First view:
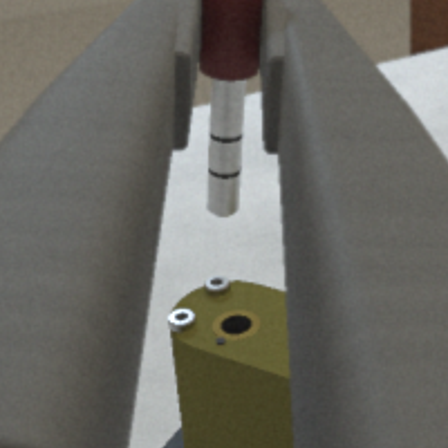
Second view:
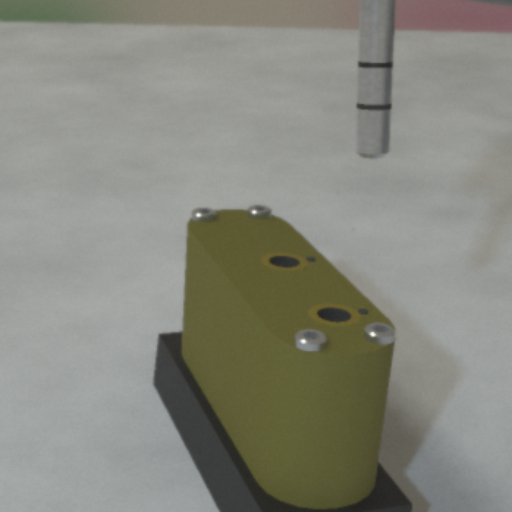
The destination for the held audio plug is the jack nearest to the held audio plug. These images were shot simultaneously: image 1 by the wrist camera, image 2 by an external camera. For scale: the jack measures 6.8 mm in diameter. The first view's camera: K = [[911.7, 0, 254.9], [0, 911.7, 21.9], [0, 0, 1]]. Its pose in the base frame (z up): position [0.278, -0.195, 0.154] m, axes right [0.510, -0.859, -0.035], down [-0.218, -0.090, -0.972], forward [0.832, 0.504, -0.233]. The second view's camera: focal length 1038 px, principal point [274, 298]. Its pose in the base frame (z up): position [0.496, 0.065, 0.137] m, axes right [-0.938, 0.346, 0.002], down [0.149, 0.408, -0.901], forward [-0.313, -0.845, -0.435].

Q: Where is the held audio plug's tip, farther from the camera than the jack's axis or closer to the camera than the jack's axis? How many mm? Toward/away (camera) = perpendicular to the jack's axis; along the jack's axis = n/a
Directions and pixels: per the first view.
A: 6.8 mm closer
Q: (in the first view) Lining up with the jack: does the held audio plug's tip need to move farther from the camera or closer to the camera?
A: Farther
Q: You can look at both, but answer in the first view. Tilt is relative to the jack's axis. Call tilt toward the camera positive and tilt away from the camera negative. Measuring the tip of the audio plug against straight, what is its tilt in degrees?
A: -3°
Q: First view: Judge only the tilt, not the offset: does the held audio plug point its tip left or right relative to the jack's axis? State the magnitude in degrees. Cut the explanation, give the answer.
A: 7° left
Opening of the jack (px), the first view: [236, 324]
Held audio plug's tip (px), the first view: [222, 211]
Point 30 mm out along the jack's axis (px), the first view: [224, 198]
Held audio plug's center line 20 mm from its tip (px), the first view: [226, 118]
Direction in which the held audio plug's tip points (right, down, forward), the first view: [-0.05, 0.94, 0.34]
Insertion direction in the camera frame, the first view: [0.08, 0.95, 0.30]
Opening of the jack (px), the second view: [334, 314]
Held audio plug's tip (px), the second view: [372, 156]
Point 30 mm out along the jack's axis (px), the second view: [350, 167]
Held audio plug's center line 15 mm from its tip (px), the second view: [375, 75]
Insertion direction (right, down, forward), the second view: [-0.08, 0.91, 0.41]
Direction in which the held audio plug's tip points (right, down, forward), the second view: [-0.01, 0.95, 0.30]
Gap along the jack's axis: 30.8 mm
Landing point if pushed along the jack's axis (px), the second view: [354, 305]
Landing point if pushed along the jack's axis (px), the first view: [235, 345]
